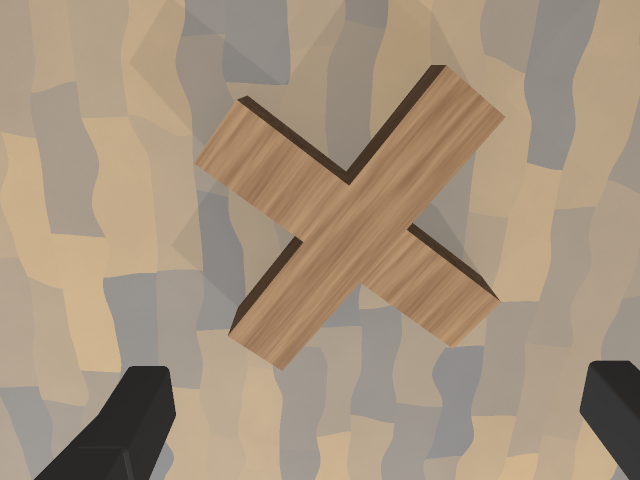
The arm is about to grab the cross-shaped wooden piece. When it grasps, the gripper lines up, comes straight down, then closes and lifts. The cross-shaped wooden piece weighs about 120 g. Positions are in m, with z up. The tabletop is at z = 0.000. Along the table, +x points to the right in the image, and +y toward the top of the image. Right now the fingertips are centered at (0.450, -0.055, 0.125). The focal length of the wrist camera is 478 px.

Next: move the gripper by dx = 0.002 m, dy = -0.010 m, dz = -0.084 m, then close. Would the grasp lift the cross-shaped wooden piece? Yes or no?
No
